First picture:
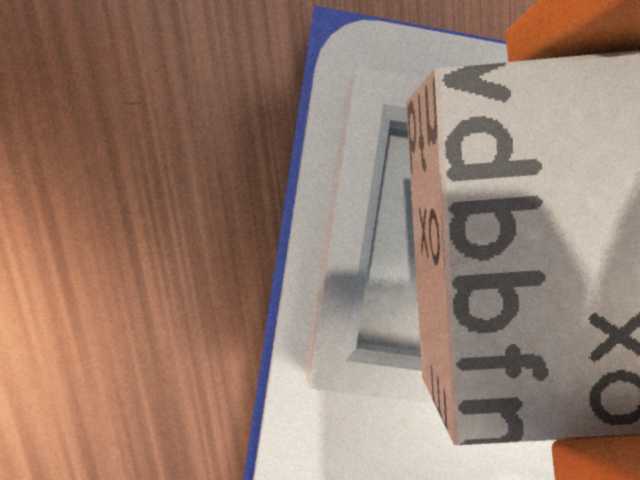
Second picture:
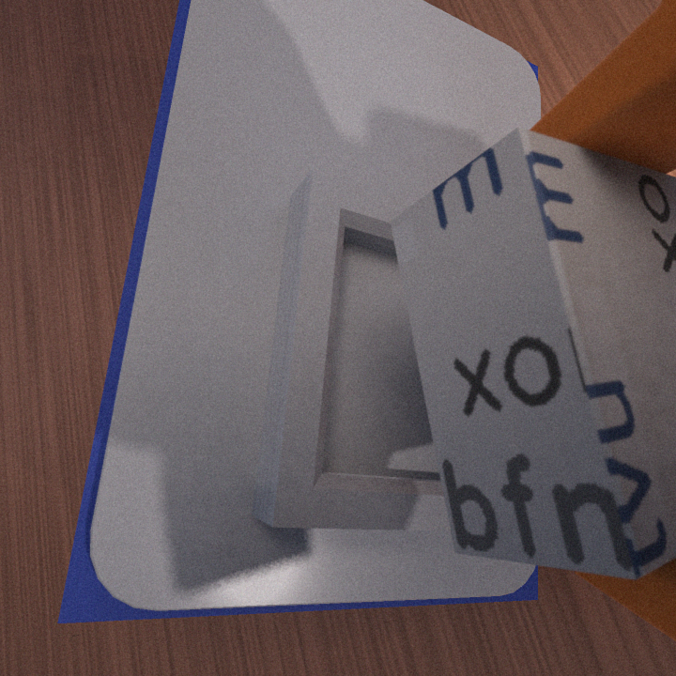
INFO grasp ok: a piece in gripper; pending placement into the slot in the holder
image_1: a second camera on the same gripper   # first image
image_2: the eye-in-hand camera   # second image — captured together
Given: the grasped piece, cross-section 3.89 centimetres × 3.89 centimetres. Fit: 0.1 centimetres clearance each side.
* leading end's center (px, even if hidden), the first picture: [554, 233]
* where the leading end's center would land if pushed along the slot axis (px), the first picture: [495, 233]
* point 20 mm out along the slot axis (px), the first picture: [550, 255]
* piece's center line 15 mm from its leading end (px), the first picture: [614, 245]
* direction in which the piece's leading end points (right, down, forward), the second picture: [-0.52, 0.25, 0.82]
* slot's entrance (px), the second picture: [445, 361]
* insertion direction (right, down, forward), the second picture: [-0.42, 0.16, 0.89]
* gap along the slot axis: 19 mm
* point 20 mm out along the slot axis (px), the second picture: [534, 343]
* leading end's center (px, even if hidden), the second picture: [524, 366]
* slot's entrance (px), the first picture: [488, 251]
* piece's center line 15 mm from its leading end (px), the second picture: [634, 339]
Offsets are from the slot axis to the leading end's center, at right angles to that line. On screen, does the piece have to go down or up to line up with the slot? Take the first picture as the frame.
Down
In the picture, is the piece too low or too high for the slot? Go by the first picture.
It's too high in the picture.
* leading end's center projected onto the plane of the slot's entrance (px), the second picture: [441, 379]
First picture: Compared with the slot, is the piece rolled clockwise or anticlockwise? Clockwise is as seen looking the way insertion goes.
anticlockwise
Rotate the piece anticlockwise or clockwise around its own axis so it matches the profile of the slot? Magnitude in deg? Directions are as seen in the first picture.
clockwise, 13°
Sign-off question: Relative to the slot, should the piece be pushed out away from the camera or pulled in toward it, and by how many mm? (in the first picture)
In toward the camera, 1 mm
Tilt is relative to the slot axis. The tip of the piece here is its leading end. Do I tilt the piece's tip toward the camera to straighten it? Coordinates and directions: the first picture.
Yes.
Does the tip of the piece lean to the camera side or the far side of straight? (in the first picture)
It leans to the far side, by 7°.
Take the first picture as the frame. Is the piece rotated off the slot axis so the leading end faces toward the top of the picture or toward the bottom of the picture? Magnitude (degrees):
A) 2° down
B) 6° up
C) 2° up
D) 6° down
B
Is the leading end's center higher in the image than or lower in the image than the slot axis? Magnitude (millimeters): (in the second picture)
lower, 3 mm
